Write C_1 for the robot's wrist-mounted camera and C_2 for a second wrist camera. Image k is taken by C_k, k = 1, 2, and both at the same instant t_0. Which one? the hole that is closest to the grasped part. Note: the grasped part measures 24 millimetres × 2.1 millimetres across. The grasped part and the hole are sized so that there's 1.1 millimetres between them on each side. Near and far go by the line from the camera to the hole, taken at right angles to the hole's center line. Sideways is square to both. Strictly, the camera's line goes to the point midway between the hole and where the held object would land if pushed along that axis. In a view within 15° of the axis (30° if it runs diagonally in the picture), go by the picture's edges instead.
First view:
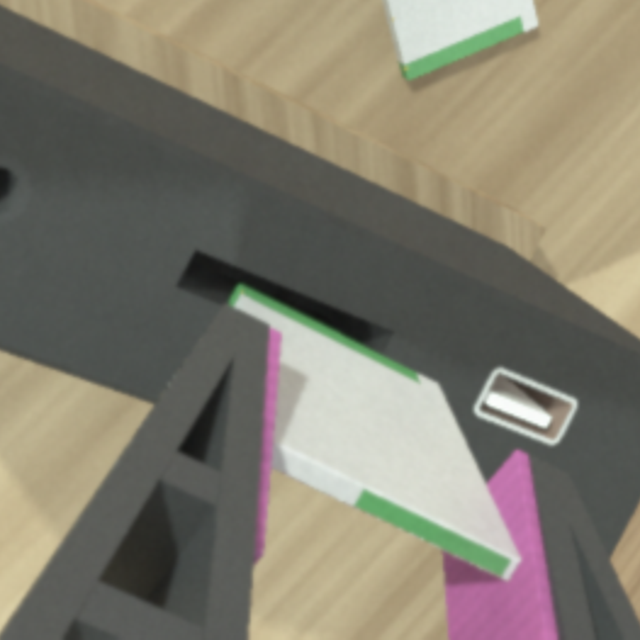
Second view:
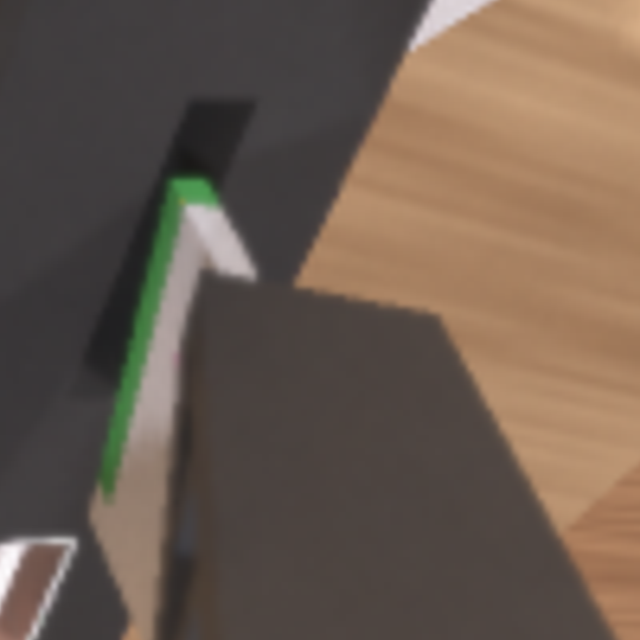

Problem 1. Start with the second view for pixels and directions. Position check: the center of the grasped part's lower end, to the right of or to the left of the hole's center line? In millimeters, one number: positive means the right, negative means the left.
-3
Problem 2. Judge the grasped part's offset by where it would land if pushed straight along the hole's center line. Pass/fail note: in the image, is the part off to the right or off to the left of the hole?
Off to the left
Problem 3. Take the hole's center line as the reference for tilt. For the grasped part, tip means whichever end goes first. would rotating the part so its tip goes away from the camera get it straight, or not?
no
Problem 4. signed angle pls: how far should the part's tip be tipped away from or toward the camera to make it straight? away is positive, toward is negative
-16°
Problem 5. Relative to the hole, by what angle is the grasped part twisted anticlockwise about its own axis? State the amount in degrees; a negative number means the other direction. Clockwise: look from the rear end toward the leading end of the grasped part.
0
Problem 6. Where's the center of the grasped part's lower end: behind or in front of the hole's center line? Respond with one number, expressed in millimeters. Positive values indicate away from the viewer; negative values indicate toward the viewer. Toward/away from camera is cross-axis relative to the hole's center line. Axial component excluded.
+4
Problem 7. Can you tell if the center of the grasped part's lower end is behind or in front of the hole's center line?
behind
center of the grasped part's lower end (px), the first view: [334, 342]
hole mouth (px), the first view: [289, 310]
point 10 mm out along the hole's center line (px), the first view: [327, 352]
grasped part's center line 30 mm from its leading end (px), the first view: [385, 498]
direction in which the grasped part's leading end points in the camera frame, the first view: [-0.11, -0.15, 0.98]
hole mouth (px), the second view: [157, 257]
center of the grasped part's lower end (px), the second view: [144, 353]
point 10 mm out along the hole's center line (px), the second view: [210, 391]
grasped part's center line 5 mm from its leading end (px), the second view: [168, 403]
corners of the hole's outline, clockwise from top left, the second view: [189, 99], [260, 97], [129, 396], [64, 401]
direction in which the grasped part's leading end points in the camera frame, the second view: [-0.30, -0.65, 0.70]
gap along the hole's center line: 3 mm
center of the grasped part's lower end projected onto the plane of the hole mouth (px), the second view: [127, 309]
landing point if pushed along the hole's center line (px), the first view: [321, 328]
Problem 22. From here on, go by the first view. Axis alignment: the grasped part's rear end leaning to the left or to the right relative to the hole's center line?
left
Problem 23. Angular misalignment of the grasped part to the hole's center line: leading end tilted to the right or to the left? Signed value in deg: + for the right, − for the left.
+11
